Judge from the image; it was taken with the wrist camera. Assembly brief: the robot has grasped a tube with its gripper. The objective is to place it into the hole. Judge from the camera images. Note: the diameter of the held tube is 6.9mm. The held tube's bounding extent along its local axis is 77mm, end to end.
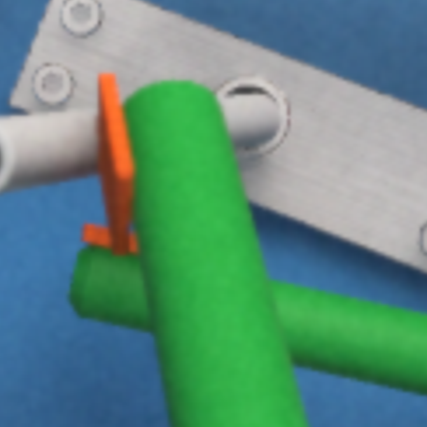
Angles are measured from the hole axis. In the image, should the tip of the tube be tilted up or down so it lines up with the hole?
down

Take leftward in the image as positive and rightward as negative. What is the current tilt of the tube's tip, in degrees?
-22°

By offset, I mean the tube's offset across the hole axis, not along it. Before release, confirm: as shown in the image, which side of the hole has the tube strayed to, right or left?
Right
